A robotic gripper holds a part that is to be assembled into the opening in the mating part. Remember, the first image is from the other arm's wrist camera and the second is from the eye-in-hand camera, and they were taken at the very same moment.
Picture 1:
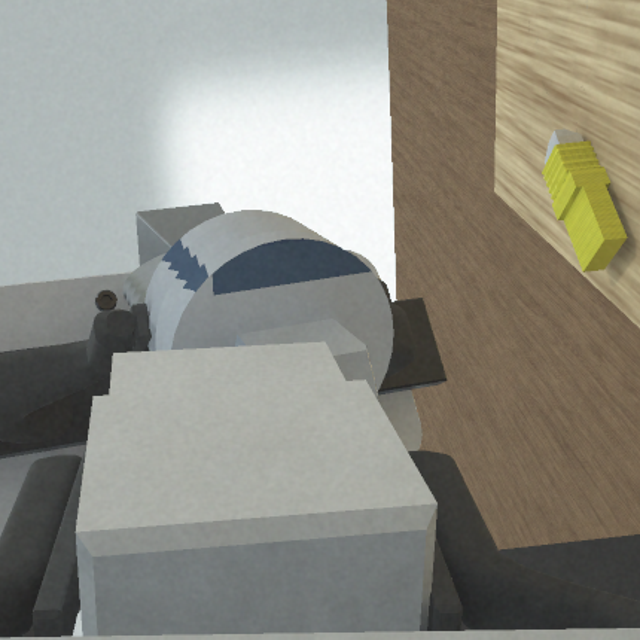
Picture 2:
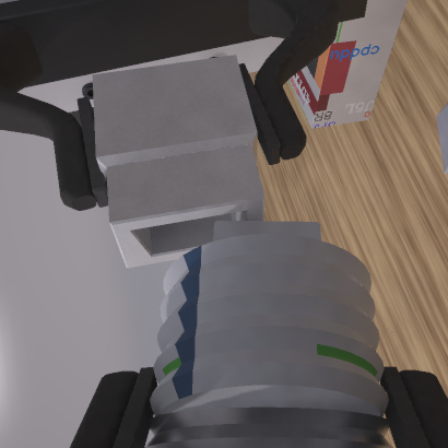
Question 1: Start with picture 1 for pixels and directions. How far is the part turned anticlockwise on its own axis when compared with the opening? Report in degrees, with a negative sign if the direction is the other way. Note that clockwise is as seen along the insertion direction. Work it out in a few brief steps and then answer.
Across its tip, its midline runs from (257, 397) to (377, 374)
Matched to the opening, that would run from (257, 395) to (377, 376)
So it's rolled about 2° clockwise
Final answer: -2
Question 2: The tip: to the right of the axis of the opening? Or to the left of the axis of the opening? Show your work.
Tip at (318, 385), opening at (221, 402)
Gap along the axis ≈ 2.0 mm
Pushed straight in, it lands at (321, 392)
Its miss has a component of 98.8 px to the right
Scale that way ≈ 7.63 px/mm
Offset = 98.8 / 7.63 = 12.9 mm
Final answer: Right
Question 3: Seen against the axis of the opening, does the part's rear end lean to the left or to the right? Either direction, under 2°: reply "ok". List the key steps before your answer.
Tip at (318, 385)
50 mm back along its center line: (214, 276)
If it were straight, that would be at (264, 265)
The difference has a component of 50.9 px to the left
At about 5.14 px/mm, that's 50.9 / 5.14 = 9.9 mm
Its rear end leans asin(9.9 / 50) = 11° that way, so its tip points to the right
Final answer: Left
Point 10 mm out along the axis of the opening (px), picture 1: (214, 367)
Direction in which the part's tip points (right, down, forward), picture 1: [0.31, 0.22, -0.93]
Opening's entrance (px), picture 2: (192, 235)
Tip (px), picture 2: (266, 233)
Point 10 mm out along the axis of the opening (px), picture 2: (200, 283)
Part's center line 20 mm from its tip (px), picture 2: (267, 336)
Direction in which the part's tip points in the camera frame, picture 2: [0.00, -0.77, 0.64]
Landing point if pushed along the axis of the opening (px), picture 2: (263, 224)
